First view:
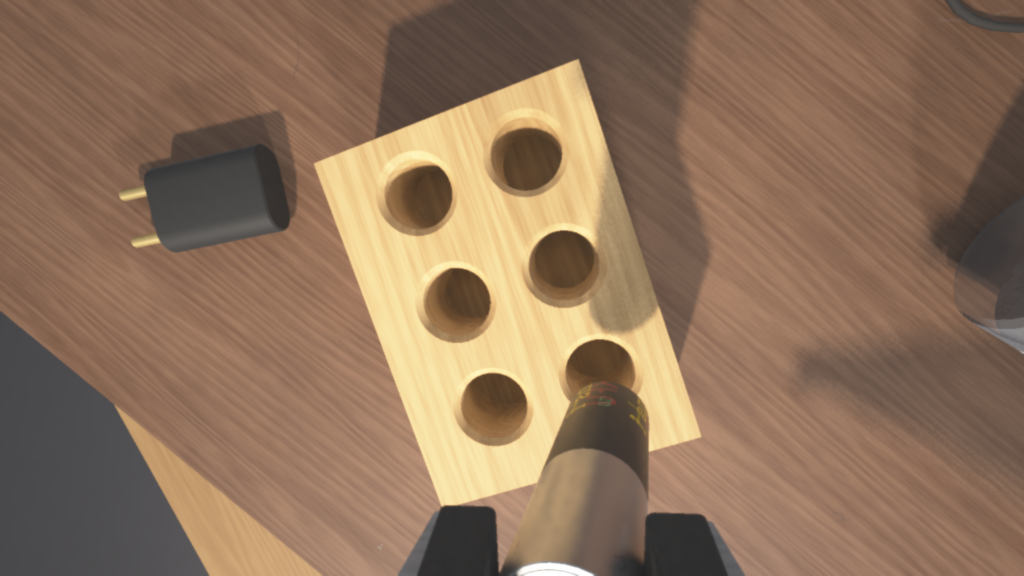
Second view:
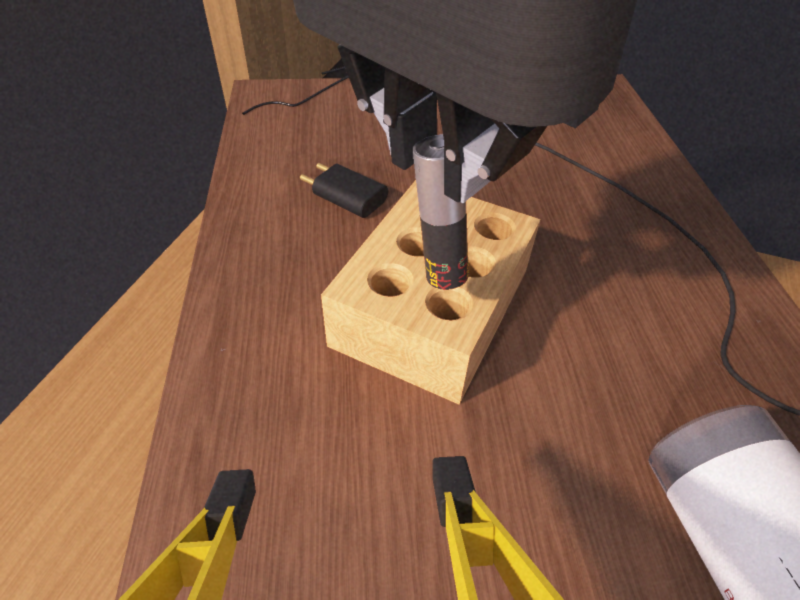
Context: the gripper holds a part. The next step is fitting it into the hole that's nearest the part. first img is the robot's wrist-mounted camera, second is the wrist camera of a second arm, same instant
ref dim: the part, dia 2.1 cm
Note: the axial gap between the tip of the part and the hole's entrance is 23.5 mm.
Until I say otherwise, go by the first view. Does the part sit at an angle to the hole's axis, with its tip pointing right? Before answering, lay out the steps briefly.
Tip at (607, 419)
50 mm back along its center line: (582, 540)
If it were straight, that would be at (631, 534)
The difference has a component of 49.9 px left
At about 6.09 px/mm, that's 49.9 / 6.09 = 8.2 mm
Its back end leans asin(8.2 / 50) = 9° that way, so its tip points right
Answer: Yes
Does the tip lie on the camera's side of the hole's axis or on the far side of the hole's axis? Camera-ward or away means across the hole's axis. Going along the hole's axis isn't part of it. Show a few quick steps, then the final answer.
The first view: tip at (607, 419), hole at (600, 374)
The second view: tip at (447, 276), hole at (449, 302)
Let g be the gap along the axis, d the offset away from the first view's camera, and s the offset to the right in the first view
s ≈ -0.8 mm
In the first view it looks 11.5 mm out along the axis: 0.29 g + 0.96 d + 0.01 s = 11.5
In the second view it looks 12.7 mm out along the axis: 0.67 g - 0.68 d - 0.3 s = 12.7
Solving: g = 23.5 mm, d = 4.9 mm
Answer: Far side
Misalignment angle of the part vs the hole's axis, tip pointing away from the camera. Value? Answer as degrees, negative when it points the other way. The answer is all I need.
0
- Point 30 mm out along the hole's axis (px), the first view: (608, 410)
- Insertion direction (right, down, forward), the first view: [0.11, -0.12, 0.99]
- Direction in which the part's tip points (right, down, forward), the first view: [0.26, -0.16, 0.95]
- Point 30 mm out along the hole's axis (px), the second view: (455, 261)
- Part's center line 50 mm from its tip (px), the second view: (441, 188)
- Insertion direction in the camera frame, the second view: [-0.03, 0.67, 0.75]
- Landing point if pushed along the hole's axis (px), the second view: (443, 307)
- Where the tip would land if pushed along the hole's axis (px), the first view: (601, 390)
